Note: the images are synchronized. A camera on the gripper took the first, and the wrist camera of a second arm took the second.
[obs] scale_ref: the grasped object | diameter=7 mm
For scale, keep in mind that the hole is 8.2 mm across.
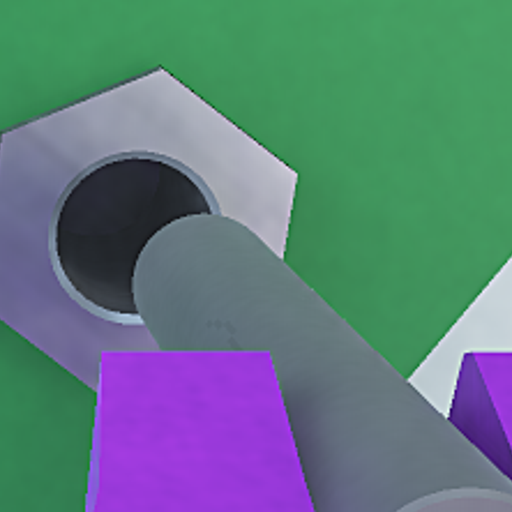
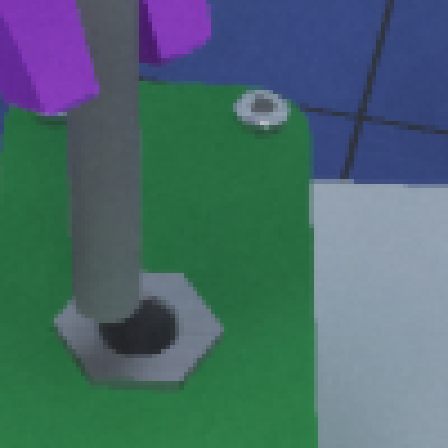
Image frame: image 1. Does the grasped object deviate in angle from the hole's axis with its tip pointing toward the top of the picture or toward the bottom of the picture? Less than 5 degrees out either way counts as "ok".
ok

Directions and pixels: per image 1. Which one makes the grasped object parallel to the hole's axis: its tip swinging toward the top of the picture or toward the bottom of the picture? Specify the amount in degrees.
1 degree down

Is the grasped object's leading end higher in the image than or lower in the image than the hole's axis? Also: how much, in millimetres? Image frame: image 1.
1.5 mm lower

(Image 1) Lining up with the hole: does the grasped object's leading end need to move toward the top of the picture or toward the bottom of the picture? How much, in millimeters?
1.5 mm up
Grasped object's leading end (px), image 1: [203, 283]
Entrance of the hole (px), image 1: [136, 238]
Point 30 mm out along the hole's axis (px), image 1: [219, 370]
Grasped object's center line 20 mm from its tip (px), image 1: [285, 383]
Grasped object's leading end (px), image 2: [107, 297]
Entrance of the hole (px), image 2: [138, 324]
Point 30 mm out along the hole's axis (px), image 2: [146, 107]
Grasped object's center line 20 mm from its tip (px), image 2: [103, 154]
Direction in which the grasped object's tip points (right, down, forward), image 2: [0.05, 0.74, 0.68]
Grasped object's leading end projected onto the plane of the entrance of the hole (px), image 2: [106, 327]
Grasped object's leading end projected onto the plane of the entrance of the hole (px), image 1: [191, 267]

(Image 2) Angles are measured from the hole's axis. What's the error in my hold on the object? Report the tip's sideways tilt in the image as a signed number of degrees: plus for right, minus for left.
2°

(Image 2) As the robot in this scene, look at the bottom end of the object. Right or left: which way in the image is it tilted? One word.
right

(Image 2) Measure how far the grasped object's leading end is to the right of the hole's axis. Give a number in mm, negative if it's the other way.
-3.2

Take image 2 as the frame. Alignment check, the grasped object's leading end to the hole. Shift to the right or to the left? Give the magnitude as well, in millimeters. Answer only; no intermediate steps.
3.2 mm right
